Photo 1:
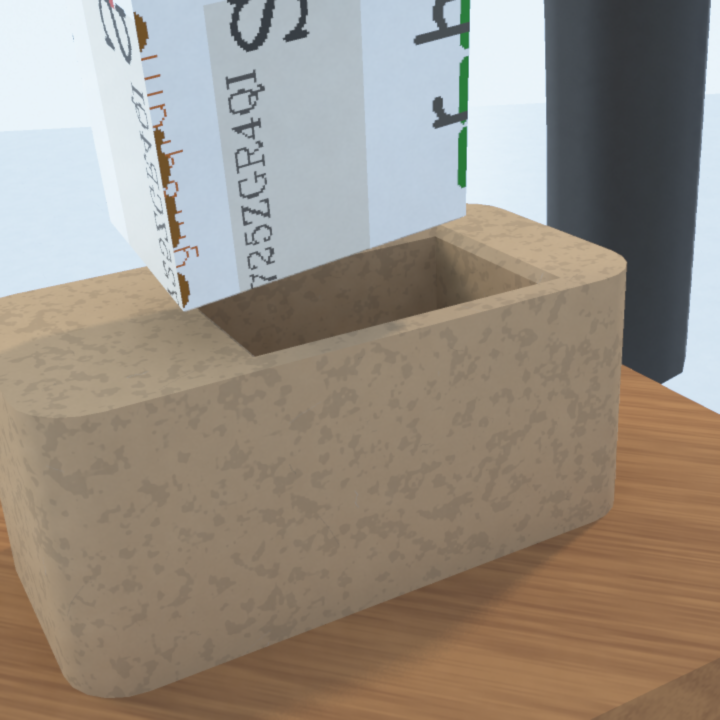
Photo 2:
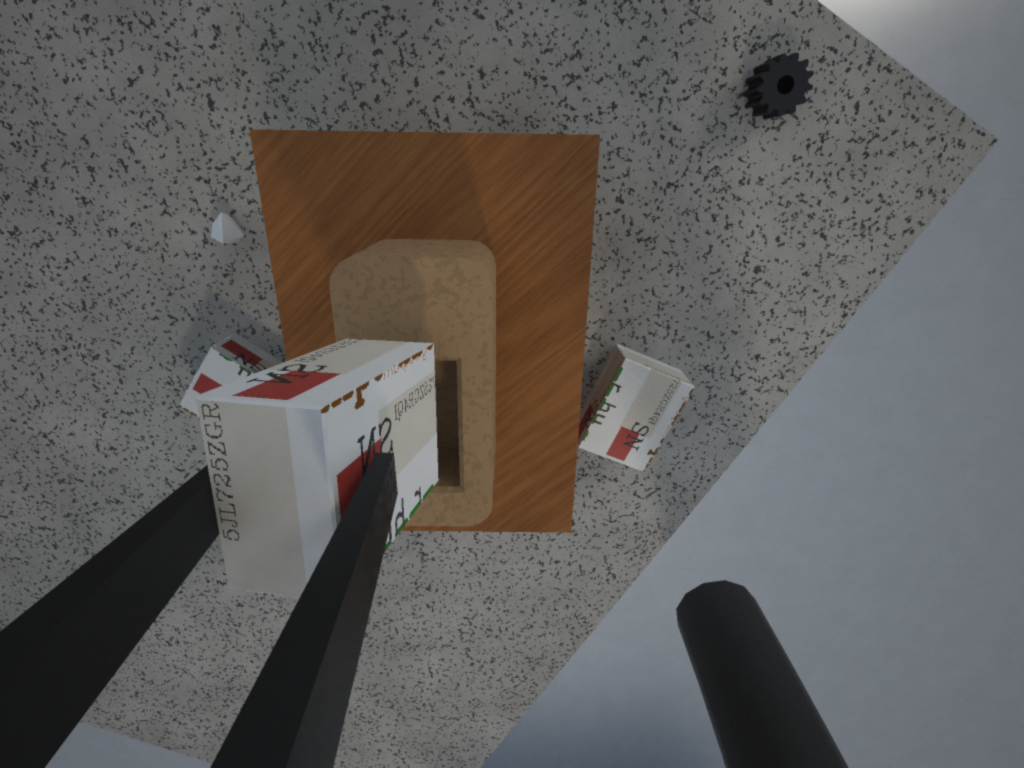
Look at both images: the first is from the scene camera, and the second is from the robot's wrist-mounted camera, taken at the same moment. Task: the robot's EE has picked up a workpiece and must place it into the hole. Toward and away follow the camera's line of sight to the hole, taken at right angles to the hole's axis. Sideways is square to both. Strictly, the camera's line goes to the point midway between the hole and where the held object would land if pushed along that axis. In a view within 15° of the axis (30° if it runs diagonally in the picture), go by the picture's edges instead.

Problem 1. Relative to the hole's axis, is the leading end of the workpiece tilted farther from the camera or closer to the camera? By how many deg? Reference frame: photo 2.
0°
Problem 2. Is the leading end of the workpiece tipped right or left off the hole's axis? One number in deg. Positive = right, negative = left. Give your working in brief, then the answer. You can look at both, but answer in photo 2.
Leading end at (394, 410)
50 mm back along its center line: (322, 466)
If it were straight, that would be at (358, 484)
The difference has a component of 40.7 px left
At about 3.6 px/mm, that's 40.7 / 3.6 = 11.3 mm
Its tail end leans asin(11.3 / 50) = 13° that way, so its leading end points right
=> 13
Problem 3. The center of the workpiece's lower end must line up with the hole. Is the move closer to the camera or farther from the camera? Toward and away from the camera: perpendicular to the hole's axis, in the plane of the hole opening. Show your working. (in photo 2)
Photo 2: leading end at (394, 410), hole at (411, 428)
Photo 1: leading end at (287, 221), hole at (359, 280)
Let g be the gap along the axis, d the offset away from photo 2's camera, and s the offset to the right in photo 2
s ≈ -8.7 mm
In photo 2 it looks -4.1 mm out along the axis: 0.48 g + 0.88 d + 0.04 s = -4.1
In photo 1 it looks 11.0 mm out along the axis: 0.94 g + 0.02 d + 0.34 s = 11.0
Solving: g = 15.1 mm, d = -12.5 mm
=> farther
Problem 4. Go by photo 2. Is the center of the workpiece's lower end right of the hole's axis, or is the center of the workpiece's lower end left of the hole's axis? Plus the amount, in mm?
left, 8.7 mm
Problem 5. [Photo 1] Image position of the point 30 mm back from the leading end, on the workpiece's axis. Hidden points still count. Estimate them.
(271, 58)
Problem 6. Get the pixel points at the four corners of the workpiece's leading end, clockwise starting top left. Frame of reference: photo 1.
(116, 225), (367, 150), (460, 218), (186, 311)
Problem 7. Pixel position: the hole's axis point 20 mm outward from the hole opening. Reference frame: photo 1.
(353, 177)
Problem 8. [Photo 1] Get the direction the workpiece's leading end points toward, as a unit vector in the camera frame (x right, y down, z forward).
[0.04, 0.79, 0.61]
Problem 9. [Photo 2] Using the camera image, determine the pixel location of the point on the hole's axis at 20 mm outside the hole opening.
(401, 452)
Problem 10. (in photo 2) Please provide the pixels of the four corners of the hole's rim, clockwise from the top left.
(357, 360), (456, 362), (459, 489), (370, 488)
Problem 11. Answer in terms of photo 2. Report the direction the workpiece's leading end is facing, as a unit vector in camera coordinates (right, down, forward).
[0.20, -0.28, 0.94]
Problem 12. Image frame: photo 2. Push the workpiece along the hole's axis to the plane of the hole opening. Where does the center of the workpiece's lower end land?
(402, 394)
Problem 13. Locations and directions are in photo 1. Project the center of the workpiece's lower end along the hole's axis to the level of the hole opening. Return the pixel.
(293, 302)
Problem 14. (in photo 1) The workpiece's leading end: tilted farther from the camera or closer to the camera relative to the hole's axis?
farther
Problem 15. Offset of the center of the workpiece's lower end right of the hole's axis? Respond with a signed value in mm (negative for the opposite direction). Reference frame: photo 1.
-12.4
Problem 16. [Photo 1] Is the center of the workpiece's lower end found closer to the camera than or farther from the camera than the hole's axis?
closer
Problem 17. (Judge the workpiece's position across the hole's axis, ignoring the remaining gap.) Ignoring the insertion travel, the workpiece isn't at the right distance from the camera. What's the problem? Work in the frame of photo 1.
It's too close to the camera.
